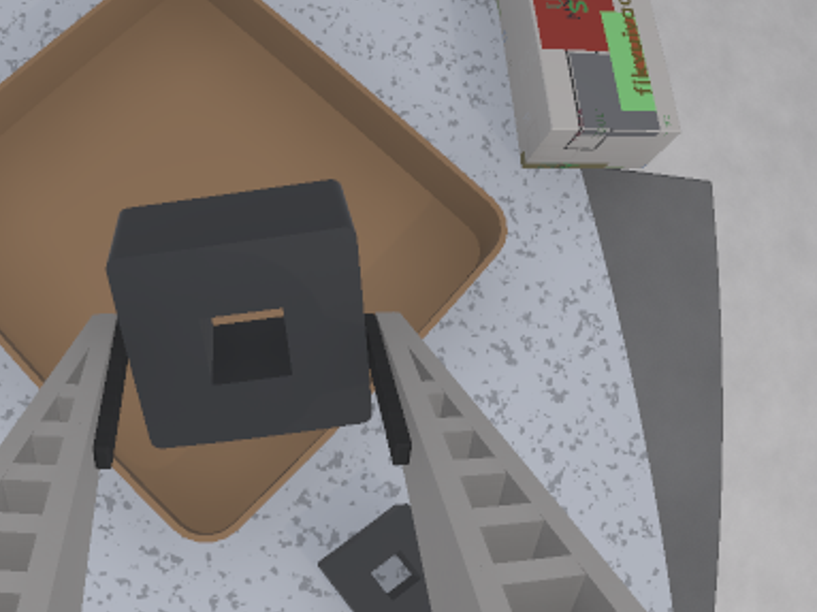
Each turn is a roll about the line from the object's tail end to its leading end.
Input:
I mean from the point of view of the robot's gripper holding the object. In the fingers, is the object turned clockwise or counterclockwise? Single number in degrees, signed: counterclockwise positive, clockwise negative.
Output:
9

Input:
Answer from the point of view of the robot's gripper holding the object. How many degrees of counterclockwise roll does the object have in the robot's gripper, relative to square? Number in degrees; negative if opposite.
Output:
9
